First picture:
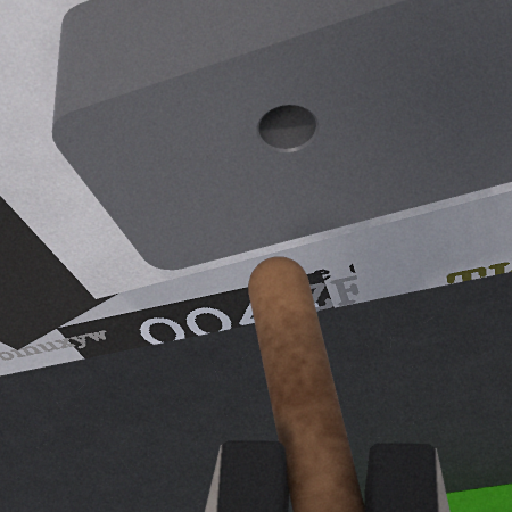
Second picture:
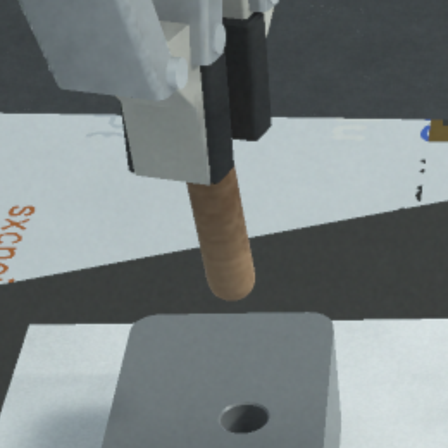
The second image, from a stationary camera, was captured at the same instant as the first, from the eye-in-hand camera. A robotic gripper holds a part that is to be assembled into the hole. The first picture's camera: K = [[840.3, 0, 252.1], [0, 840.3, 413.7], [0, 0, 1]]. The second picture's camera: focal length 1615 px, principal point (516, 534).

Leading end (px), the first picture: (273, 263)
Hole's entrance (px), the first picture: (287, 129)
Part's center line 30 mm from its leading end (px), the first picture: (314, 445)
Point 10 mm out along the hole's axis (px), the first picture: (291, 176)
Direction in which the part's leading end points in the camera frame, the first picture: [-0.17, -0.87, 0.46]
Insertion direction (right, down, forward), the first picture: [-0.05, -0.89, 0.46]
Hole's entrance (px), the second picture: (244, 417)
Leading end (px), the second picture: (234, 294)
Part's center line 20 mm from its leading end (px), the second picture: (217, 208)
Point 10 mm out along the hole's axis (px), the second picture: (238, 376)
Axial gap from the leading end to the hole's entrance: 26.1 mm
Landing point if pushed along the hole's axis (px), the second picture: (249, 405)
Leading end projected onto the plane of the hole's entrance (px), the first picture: (264, 132)

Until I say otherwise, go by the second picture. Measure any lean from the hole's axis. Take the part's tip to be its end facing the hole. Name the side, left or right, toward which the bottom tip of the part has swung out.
right

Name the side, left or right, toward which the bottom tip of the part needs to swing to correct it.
left
